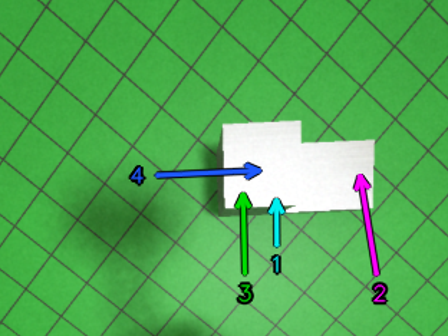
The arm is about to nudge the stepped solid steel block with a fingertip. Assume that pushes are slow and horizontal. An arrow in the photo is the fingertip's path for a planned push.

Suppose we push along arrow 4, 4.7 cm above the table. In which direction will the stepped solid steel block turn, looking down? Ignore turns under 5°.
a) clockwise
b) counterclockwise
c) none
c
